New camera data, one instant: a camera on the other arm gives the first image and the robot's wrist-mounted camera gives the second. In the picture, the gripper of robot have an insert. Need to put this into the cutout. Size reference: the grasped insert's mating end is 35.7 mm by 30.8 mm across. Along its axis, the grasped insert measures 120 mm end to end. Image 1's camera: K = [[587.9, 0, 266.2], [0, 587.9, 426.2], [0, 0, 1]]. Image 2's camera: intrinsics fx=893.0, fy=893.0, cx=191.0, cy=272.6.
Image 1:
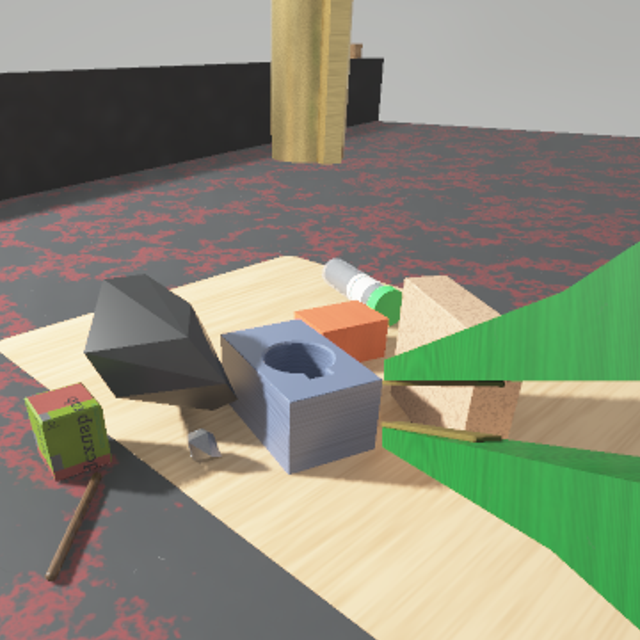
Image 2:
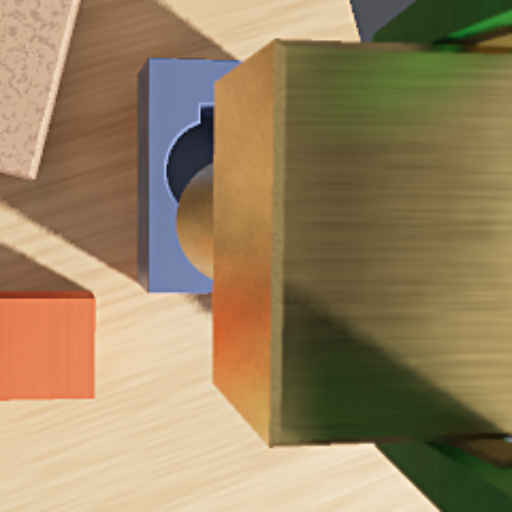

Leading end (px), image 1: [307, 156]
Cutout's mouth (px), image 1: [298, 356]
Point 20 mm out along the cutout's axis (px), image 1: [299, 317]
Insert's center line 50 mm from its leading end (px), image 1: [311, 13]
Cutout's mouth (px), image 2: [216, 171]
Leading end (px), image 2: [239, 221]
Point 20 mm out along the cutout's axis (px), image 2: [228, 168]
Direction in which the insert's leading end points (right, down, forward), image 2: [-0.15, -0.08, 0.98]
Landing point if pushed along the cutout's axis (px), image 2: [186, 215]
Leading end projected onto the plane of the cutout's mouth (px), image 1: [301, 340]
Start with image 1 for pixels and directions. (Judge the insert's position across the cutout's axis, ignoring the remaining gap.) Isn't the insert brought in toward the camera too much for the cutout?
No
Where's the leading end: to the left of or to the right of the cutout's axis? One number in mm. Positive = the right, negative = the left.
1.4
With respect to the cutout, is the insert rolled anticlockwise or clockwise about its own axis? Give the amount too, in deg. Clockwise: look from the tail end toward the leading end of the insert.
0°
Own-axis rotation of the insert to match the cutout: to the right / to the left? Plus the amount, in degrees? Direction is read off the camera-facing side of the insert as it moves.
0°
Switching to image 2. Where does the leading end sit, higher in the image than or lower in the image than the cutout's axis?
Lower
